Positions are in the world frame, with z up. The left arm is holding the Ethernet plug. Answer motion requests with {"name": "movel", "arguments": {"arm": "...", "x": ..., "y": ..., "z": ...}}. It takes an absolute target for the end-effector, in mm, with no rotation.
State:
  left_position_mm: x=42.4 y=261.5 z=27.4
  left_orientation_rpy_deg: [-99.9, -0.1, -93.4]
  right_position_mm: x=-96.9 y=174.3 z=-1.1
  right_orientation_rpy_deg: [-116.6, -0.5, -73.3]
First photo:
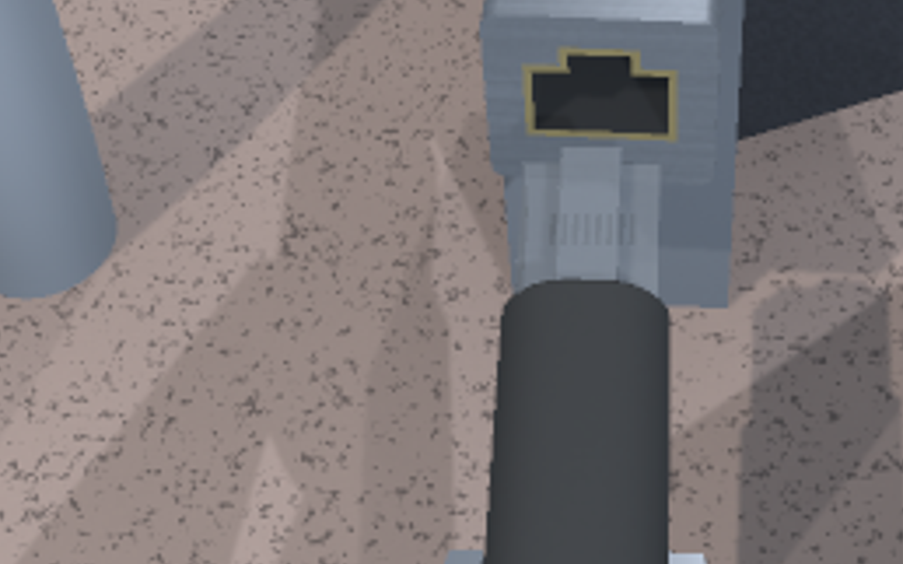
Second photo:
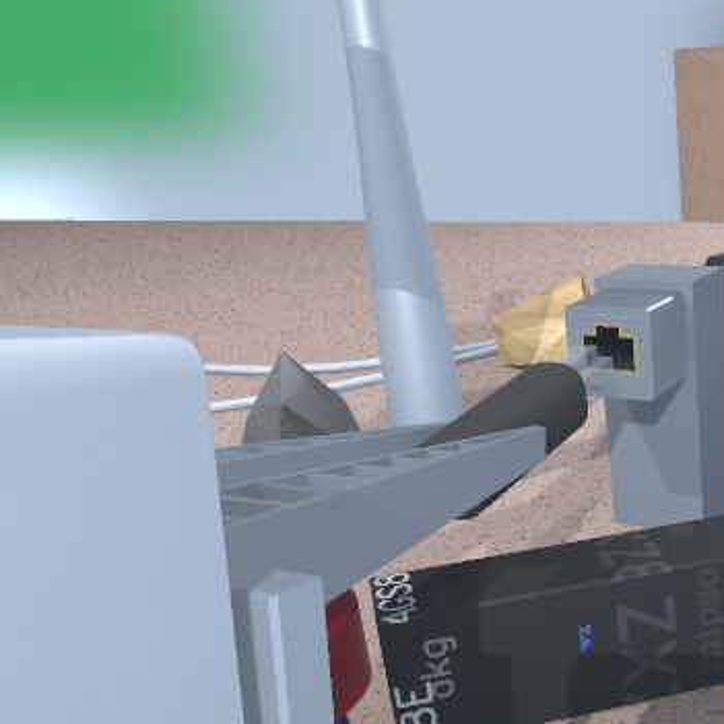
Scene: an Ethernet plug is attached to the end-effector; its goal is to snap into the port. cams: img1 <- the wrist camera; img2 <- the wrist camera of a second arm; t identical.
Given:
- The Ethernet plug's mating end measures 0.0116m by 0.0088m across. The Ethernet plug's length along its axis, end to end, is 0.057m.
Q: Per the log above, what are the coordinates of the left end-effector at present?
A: x=42.4 y=261.5 z=27.4
